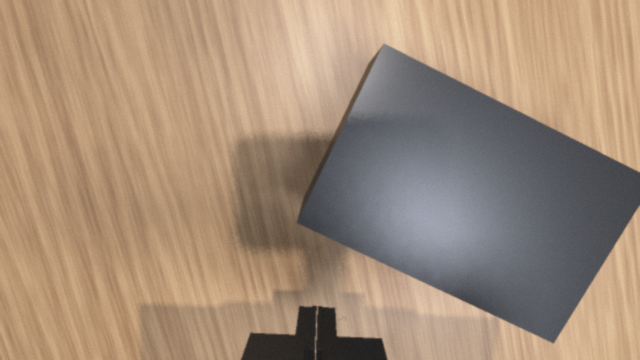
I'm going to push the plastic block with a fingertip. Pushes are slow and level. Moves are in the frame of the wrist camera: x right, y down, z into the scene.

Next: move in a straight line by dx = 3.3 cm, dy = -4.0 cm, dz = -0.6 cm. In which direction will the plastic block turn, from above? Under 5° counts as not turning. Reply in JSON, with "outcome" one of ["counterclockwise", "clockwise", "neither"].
{"outcome": "clockwise"}
